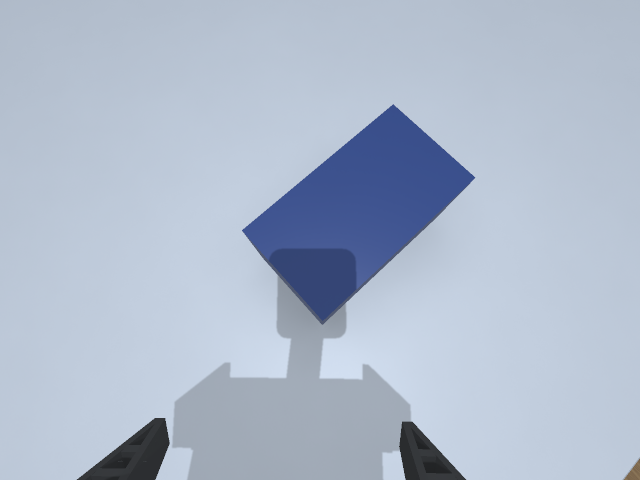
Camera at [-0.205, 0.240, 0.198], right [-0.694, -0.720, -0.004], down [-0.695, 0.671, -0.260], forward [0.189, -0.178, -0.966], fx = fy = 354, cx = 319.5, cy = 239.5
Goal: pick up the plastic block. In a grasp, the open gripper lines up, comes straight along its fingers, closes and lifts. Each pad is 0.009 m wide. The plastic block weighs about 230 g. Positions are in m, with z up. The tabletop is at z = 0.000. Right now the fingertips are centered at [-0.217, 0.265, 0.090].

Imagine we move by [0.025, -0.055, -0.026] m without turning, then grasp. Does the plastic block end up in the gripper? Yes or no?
No

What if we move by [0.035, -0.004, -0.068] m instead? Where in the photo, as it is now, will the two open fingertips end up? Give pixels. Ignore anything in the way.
[189, 329] and [322, 331]

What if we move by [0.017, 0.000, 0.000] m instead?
[130, 382] and [355, 385]

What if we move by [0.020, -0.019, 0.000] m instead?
[176, 329] and [394, 332]

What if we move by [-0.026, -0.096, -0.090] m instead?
[401, 293] and [516, 294]

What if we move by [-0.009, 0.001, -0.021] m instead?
[207, 439] and [404, 442]

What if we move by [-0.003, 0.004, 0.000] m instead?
[161, 450] and [397, 454]

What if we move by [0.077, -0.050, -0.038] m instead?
[185, 183] and [330, 184]
